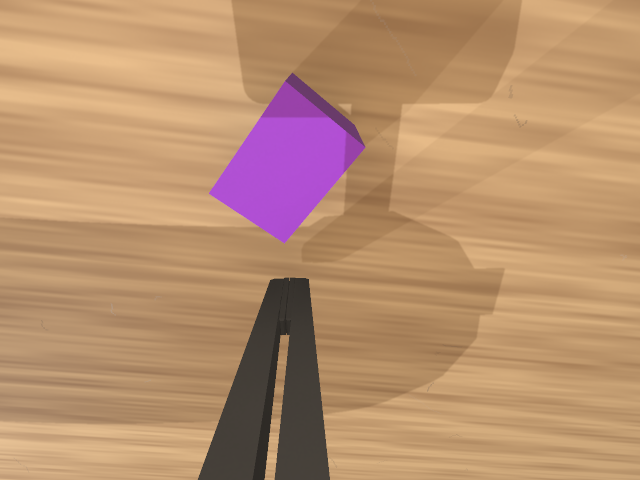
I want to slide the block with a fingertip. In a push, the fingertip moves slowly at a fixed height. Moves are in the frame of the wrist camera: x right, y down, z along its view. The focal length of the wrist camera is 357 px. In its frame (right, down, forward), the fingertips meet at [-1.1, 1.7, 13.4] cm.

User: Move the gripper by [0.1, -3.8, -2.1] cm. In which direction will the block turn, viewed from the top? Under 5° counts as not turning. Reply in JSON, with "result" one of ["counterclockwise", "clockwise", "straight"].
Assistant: {"result": "straight"}
